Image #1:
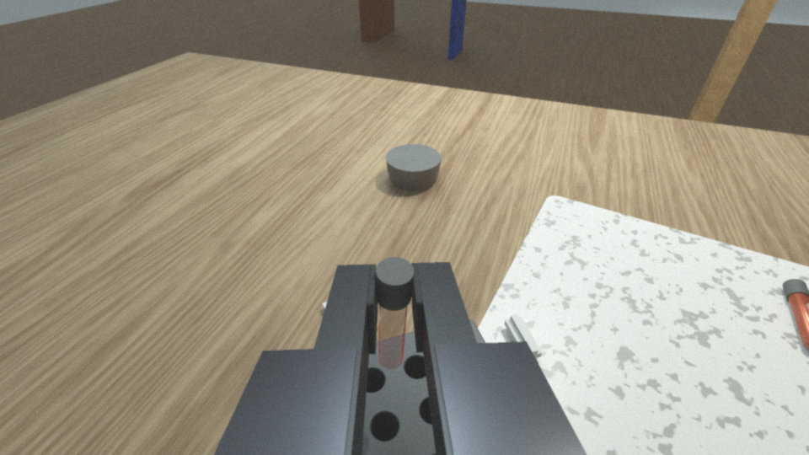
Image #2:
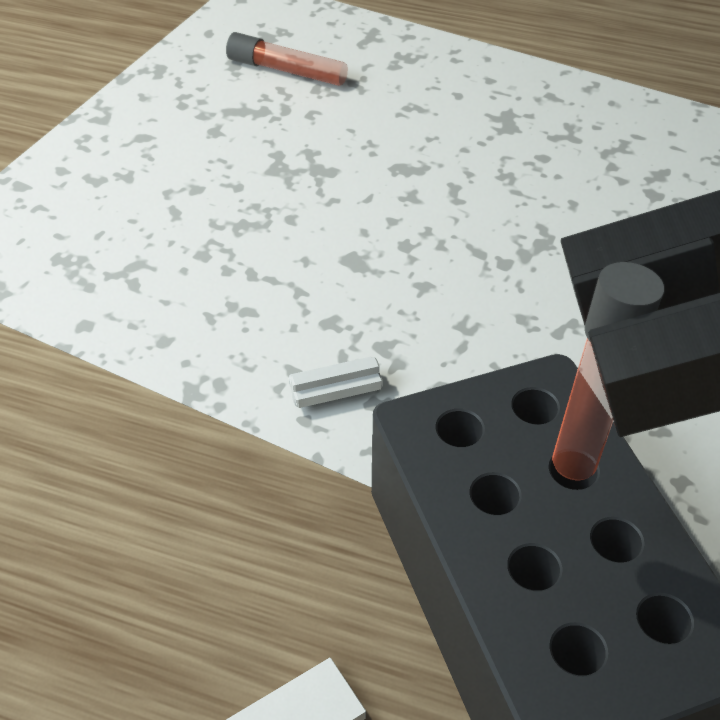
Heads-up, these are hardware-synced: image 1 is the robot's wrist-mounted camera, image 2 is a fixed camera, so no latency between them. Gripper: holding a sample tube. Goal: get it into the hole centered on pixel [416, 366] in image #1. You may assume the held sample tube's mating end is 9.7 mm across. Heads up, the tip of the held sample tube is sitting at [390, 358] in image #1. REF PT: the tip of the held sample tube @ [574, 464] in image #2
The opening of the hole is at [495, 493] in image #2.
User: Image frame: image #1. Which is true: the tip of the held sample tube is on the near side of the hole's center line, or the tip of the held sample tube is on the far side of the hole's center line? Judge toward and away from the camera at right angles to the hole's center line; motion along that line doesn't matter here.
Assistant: Near side
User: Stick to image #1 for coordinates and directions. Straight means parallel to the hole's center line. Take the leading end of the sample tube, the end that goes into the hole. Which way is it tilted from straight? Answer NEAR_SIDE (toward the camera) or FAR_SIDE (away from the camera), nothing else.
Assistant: FAR_SIDE
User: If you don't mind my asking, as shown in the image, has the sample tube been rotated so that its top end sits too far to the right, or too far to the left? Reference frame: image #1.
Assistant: Its top end sits 3° too far to the right.
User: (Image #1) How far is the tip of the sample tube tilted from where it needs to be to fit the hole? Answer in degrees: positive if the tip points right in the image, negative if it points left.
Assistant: -3°
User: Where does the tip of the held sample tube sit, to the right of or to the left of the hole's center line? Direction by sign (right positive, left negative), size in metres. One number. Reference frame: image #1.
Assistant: -0.0111
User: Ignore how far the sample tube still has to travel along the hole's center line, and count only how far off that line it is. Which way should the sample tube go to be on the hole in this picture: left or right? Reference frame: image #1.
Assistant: right
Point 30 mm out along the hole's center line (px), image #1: [418, 327]
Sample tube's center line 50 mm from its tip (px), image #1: [394, 275]
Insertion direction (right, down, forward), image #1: [0.00, 0.77, 0.63]
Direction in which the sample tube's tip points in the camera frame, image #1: [-0.05, 0.74, 0.67]
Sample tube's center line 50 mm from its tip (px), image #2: [628, 292]
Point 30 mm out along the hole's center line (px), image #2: [509, 417]
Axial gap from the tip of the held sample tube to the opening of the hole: 0.0270 m
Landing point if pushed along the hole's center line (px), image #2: [555, 531]
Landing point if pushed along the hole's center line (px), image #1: [392, 393]
